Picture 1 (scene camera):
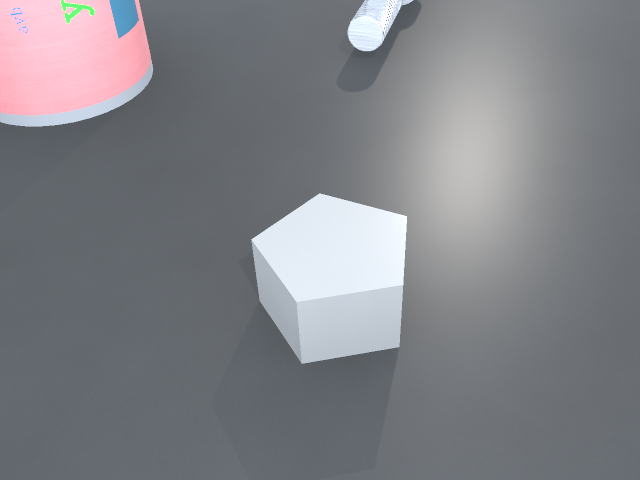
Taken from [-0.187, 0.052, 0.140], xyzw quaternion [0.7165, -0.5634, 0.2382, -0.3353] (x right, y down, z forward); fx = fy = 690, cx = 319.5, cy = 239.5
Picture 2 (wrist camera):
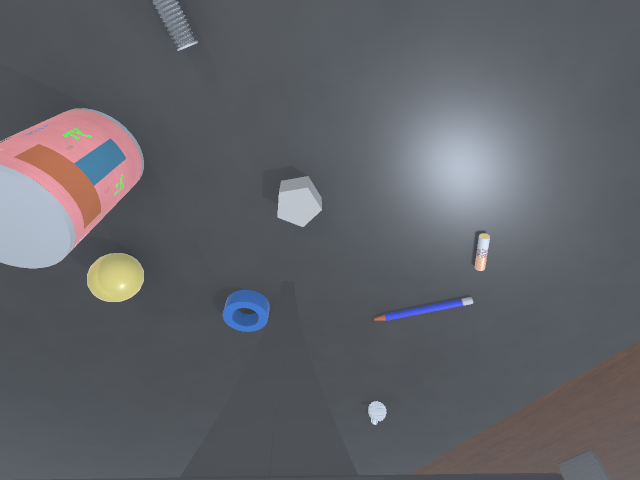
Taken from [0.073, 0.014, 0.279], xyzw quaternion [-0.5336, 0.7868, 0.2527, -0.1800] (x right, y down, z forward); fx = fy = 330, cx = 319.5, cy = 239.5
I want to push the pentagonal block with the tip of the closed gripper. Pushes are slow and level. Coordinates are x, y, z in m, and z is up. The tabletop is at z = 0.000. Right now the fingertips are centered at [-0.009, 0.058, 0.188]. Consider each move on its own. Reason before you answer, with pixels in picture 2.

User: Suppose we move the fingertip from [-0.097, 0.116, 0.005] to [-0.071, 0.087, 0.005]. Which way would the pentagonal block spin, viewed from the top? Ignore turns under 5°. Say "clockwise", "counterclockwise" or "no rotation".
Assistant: Center of mass: [298, 201]
Path: [285, 236] to [300, 207]
Looking along the push, its line passes 0.005 m right of the center of mass.
Pushing on the right turns it counterclockwise.
Answer: counterclockwise

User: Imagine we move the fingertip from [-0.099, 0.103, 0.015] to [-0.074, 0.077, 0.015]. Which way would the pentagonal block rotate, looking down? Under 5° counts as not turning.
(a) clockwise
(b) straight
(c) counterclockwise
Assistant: Center of mass: [298, 201]
Path: [296, 240] to [311, 211]
Looking along the push, its line passes 0.015 m right of the center of mass.
Pushing on the right turns it counterclockwise.
Answer: c

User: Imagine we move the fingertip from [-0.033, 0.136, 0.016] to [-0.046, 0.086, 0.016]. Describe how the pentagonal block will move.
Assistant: Center of mass: [298, 201]
Path: [233, 196] to [289, 190]
Looking along the push, its line passes 0.015 m left of the center of mass.
Pushing on the left turns it clockwise.
Answer: It slides, and turns clockwise by about 15° (seen from above).

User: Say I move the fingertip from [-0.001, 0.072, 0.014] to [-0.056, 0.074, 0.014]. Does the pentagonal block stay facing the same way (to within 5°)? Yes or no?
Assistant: Center of mass: [298, 201]
Path: [282, 137] to [306, 194]
Looking along the push, its line passes 0.010 m left of the center of mass.
Pushing on the left turns it clockwise.
Answer: No

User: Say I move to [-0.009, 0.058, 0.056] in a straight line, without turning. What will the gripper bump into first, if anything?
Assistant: Path of the gripper's tip: [289, 293] to [300, 159]
Height above the table: 0.188 m to 0.056 m
Nothing is in the way.
Answer: Nothing

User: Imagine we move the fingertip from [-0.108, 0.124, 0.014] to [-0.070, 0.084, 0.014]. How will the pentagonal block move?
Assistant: Center of mass: [298, 201]
Path: [281, 252] to [303, 209]
Looking along the push, its line passes 0.007 m right of the center of mass.
Pushing on the right turns it counterclockwise.
Answer: It slides, and turns counterclockwise by about 25° (seen from above).
